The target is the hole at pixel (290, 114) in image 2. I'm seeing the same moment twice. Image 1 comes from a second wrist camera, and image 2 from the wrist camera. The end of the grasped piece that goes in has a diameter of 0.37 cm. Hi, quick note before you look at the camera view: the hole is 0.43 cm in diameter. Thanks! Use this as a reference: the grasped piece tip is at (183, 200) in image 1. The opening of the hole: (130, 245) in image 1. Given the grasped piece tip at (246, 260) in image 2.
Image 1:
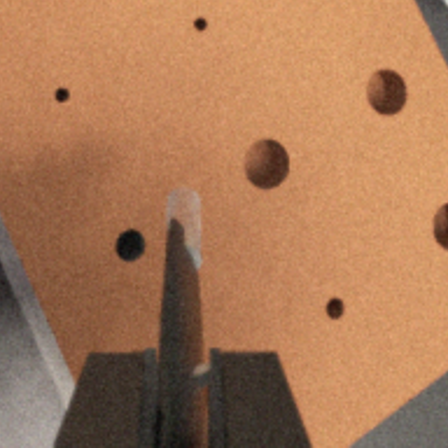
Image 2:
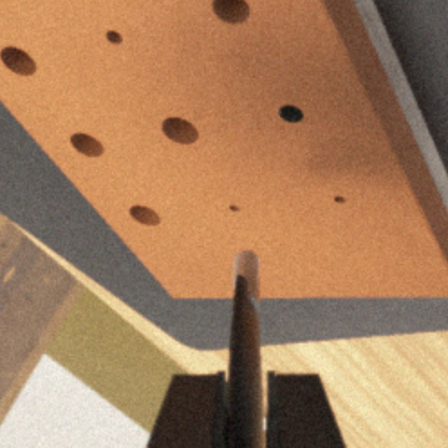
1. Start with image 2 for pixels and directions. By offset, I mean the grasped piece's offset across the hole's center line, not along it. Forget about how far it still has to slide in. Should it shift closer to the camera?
Yes
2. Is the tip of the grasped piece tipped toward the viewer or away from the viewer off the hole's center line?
Away
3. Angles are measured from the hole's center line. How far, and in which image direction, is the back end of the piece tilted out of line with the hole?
9° to the right
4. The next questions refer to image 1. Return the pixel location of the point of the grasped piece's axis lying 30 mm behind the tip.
(182, 431)
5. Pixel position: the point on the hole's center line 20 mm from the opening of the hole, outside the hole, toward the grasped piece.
(163, 282)
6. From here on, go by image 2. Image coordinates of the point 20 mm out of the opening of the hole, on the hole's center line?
(263, 215)
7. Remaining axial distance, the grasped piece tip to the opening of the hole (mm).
22.1 mm
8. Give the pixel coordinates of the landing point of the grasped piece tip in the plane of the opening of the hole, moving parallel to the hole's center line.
(278, 147)
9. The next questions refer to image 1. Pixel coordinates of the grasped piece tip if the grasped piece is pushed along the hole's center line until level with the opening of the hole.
(144, 175)
